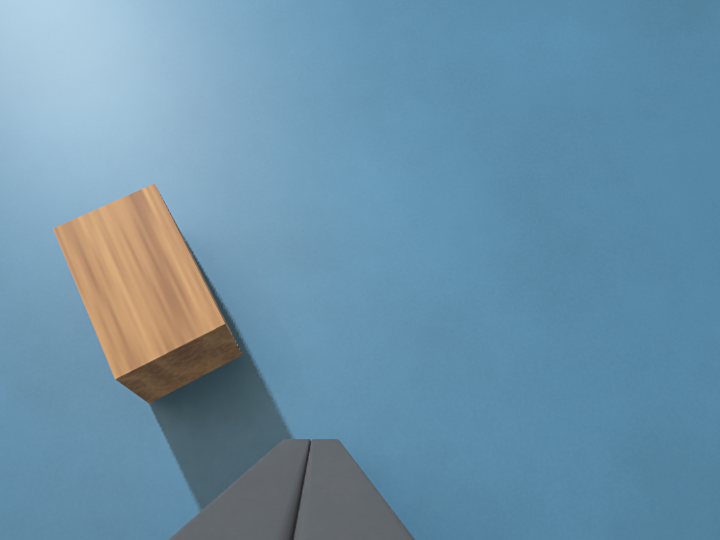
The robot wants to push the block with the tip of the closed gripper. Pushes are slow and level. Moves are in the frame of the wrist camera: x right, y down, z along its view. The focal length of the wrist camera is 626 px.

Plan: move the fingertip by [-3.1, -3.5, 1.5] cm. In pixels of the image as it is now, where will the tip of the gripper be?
[198, 295]

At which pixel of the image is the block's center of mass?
[151, 294]

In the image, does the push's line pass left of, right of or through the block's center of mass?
Right of it

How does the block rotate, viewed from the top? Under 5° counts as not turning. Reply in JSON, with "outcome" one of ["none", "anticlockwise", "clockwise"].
{"outcome": "anticlockwise"}
